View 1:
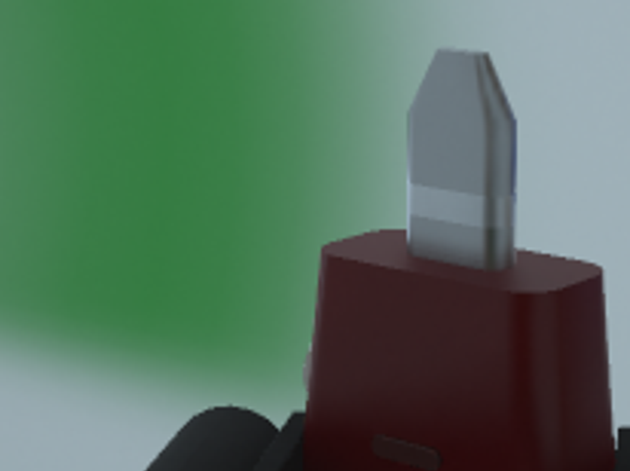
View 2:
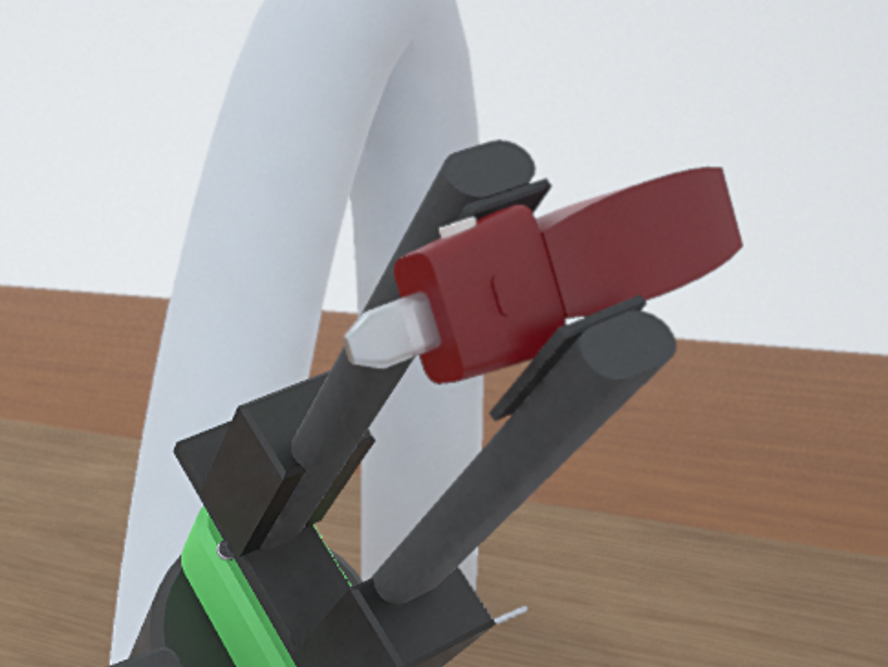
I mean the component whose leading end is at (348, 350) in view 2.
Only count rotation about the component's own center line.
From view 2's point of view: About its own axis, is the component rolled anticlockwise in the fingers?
No

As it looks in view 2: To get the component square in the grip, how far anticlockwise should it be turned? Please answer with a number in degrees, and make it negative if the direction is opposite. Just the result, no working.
29

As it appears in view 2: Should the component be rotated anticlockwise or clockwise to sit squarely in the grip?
Anticlockwise
